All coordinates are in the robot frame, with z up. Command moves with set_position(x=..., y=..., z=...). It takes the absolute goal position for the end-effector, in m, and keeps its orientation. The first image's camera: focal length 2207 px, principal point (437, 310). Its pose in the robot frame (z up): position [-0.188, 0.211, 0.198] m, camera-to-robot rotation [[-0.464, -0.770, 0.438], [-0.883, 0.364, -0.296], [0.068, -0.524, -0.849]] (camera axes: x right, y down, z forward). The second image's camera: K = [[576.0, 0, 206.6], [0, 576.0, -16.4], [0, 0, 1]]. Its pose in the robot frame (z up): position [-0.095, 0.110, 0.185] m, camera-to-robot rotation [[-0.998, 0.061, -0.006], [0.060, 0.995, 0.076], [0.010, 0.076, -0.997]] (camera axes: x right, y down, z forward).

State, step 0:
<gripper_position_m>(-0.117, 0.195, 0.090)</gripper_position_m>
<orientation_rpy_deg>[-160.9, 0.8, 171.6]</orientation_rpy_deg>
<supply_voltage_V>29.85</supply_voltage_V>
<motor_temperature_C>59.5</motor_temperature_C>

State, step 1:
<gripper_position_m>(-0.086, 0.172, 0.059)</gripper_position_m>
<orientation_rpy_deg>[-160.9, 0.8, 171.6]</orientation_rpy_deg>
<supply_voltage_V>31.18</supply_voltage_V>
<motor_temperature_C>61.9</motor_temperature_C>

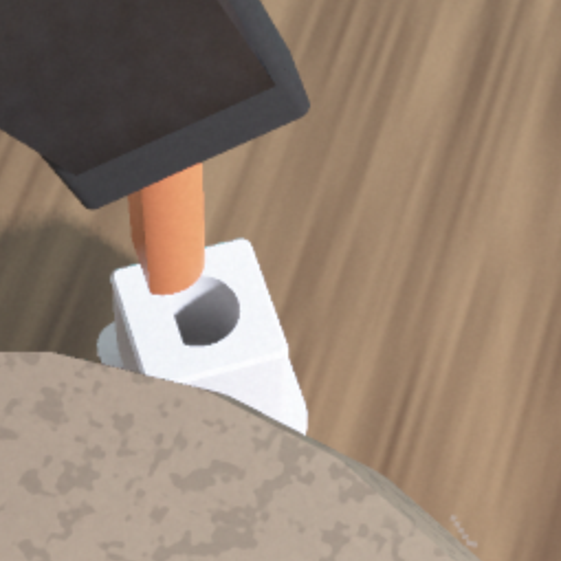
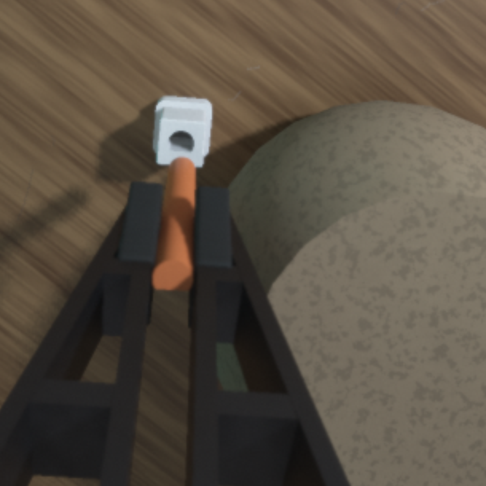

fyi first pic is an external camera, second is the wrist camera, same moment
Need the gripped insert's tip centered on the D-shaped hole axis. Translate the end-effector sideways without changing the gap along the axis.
set_position(x=-0.086, y=0.169, z=0.059)
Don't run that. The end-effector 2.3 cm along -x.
set_position(x=-0.109, y=0.172, z=0.059)
